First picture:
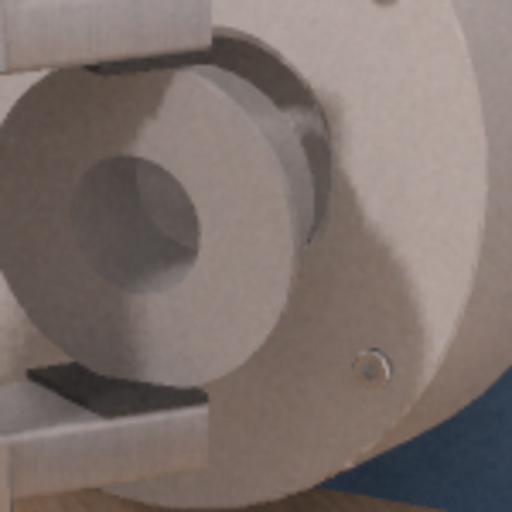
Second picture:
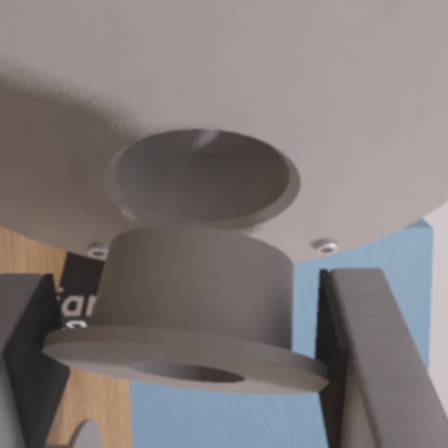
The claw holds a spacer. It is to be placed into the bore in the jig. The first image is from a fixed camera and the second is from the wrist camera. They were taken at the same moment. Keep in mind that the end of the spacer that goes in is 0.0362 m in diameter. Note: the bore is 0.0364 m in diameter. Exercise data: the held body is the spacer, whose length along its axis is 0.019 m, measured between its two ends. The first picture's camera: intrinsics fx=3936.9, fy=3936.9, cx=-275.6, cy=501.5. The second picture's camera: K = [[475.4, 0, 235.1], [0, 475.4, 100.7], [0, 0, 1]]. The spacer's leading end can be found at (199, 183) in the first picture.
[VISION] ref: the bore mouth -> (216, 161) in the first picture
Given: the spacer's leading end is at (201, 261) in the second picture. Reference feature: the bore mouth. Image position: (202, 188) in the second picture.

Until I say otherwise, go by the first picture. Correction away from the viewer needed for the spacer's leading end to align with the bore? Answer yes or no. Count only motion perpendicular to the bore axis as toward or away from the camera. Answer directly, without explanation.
Yes
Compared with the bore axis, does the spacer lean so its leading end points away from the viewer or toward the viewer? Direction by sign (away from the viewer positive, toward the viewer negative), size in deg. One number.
1
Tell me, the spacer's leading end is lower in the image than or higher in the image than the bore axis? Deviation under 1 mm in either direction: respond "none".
Lower
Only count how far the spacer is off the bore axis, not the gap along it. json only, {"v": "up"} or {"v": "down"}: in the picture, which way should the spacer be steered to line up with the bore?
{"v": "up"}
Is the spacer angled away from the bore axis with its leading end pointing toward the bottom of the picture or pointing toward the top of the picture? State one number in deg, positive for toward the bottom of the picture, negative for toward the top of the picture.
-7
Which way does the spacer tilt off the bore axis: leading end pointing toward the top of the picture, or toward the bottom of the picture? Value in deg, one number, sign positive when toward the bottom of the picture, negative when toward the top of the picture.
-7
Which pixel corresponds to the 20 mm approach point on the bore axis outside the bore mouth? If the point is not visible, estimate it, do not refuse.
(142, 187)
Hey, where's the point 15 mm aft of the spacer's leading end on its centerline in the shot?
(149, 216)
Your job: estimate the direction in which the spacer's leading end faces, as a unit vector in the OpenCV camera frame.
[0.56, -0.36, 0.75]
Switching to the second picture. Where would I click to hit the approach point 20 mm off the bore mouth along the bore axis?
(199, 286)
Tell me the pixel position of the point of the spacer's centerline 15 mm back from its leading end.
(190, 346)
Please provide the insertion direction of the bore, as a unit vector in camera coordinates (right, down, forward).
[-0.01, -0.75, 0.66]
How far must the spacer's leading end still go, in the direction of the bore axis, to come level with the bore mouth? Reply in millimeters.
13.2 mm
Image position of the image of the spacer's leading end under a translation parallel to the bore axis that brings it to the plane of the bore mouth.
(203, 201)
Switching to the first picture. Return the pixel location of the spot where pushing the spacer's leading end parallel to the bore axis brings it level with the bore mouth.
(248, 166)
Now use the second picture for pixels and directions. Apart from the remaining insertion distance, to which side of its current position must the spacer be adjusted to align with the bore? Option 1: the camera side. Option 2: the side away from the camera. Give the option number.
1
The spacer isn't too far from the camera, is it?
Yes, it is.
